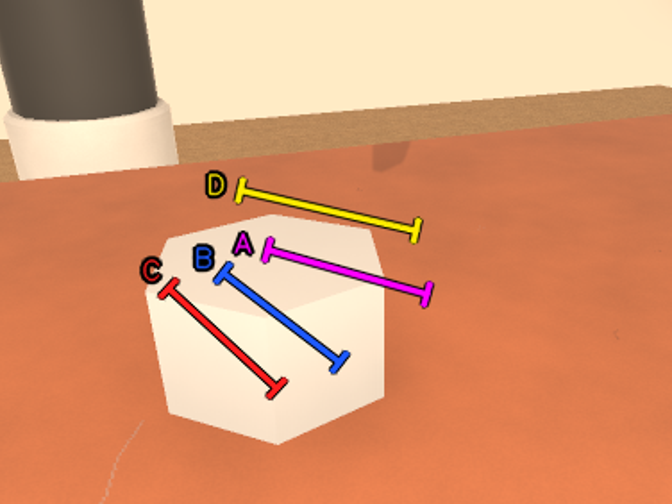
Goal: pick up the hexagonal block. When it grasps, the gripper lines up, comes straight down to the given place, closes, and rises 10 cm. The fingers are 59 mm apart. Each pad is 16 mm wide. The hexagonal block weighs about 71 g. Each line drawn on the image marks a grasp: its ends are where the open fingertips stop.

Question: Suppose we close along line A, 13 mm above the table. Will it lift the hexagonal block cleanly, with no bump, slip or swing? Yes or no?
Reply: No
